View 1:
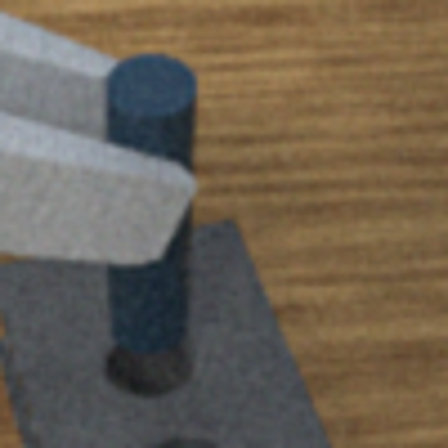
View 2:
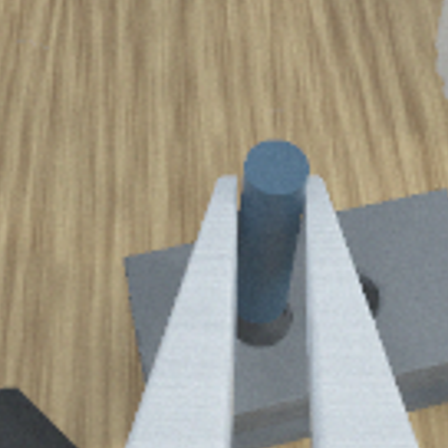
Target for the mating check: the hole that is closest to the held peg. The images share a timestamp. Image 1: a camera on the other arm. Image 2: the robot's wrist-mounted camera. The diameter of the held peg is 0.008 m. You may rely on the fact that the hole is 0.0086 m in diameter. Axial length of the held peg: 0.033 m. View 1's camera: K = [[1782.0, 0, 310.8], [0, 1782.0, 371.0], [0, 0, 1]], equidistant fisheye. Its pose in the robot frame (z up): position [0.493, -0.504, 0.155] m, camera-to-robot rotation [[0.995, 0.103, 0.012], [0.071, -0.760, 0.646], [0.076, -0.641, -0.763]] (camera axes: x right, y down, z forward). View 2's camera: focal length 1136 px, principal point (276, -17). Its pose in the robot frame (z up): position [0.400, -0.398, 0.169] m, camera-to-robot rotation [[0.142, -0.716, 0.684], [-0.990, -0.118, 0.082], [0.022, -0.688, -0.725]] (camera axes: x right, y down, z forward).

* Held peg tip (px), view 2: (259, 297)
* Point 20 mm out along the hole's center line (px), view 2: (260, 245)
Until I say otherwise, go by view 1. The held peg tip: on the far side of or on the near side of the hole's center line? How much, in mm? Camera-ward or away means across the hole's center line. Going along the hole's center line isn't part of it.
0.0 mm
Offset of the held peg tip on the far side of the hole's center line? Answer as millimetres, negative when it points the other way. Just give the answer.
0.0
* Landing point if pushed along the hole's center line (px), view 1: (148, 360)
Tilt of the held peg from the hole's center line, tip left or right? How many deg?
0°
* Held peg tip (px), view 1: (149, 323)
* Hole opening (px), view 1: (148, 360)
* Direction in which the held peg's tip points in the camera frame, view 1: [-0.08, 0.60, 0.80]
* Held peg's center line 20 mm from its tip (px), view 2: (269, 223)
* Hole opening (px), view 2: (258, 316)
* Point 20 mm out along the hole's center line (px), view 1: (150, 222)
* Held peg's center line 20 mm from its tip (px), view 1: (150, 186)
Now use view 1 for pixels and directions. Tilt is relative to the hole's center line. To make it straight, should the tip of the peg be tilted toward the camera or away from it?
The tip should be tilted 3° toward the camera.
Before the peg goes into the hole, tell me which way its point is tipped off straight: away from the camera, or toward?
Away
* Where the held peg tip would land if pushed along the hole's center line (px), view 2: (259, 316)
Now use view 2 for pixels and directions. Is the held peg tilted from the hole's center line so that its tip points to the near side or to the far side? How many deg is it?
0°
